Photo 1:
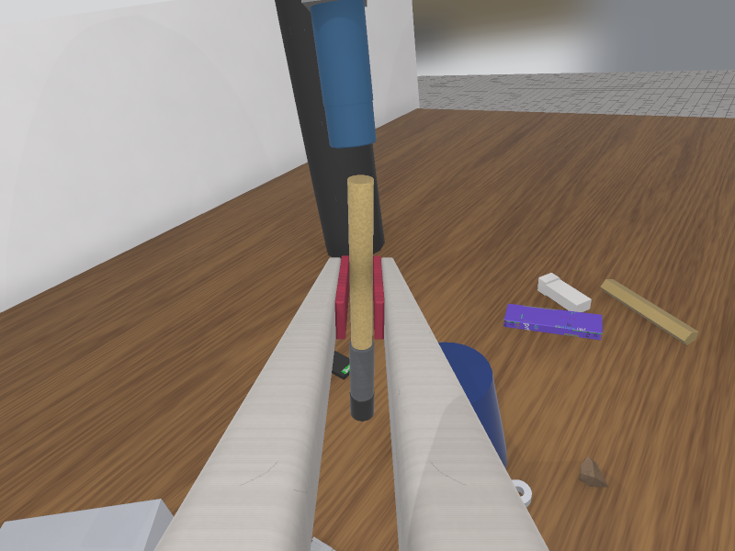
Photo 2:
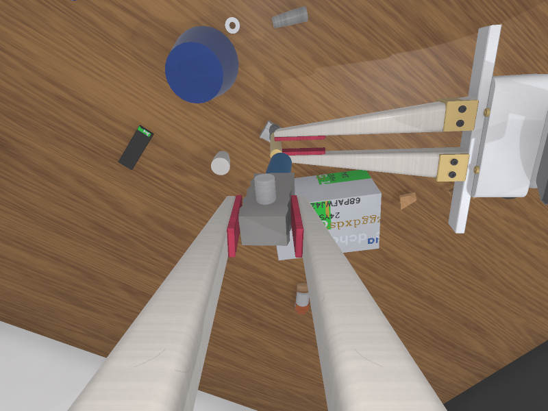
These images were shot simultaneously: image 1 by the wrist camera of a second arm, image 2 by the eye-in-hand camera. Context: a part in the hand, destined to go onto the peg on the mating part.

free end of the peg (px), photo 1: [360, 179]
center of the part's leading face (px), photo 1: [353, 144]
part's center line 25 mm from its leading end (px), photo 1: [340, 37]
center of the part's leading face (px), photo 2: [281, 162]
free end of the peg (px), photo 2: [276, 155]
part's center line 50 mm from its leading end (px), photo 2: [270, 204]
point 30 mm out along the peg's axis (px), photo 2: [277, 169]
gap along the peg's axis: 10.5 mm
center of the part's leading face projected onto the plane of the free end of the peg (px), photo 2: [280, 158]
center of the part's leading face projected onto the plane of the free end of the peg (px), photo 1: [353, 182]
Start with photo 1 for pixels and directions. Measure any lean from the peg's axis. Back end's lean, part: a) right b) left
b
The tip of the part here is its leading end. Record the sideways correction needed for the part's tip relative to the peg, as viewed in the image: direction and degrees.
Left, 6°
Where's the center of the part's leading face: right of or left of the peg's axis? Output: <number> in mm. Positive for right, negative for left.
-1.9
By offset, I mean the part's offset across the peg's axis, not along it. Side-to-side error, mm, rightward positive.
-1.9 mm
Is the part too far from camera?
No
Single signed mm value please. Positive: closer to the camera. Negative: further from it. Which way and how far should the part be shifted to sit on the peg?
-2.3
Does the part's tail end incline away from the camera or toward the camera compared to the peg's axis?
away
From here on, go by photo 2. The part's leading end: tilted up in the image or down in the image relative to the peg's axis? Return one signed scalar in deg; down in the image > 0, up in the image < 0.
-7
